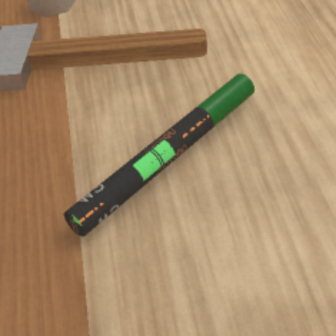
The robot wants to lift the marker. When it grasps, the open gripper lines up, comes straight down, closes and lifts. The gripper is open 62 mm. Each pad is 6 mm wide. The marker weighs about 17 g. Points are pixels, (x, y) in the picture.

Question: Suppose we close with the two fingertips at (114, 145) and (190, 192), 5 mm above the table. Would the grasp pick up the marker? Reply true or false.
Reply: true
